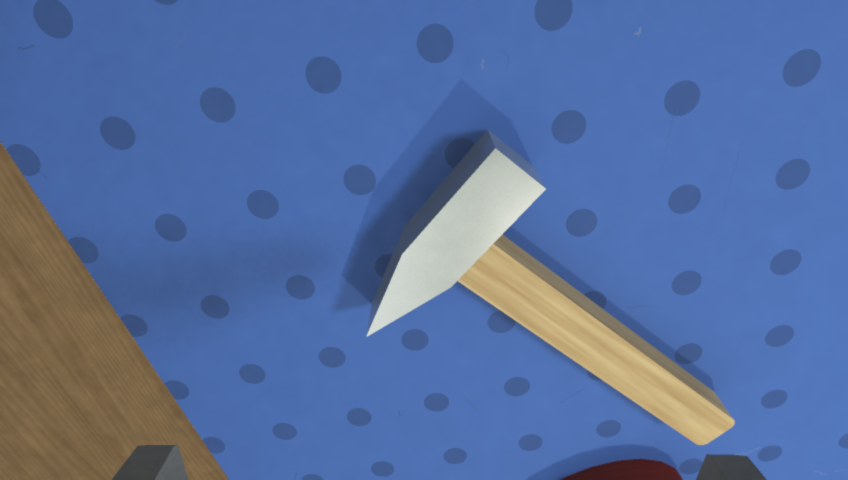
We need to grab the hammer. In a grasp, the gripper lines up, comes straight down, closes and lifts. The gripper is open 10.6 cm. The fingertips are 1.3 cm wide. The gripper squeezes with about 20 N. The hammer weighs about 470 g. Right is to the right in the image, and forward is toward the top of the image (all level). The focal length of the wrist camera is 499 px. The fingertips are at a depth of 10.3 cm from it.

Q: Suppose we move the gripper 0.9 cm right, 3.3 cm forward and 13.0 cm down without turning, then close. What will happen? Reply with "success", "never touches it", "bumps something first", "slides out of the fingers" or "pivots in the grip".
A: slides out of the fingers

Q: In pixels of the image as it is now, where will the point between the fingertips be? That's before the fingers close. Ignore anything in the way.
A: [457, 134]

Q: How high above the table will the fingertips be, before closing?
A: 0.6 cm

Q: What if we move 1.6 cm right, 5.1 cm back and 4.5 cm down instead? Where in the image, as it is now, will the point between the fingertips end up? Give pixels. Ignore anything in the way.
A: [483, 453]

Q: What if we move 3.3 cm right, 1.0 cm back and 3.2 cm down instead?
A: [559, 389]

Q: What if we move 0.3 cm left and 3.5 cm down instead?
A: [426, 353]
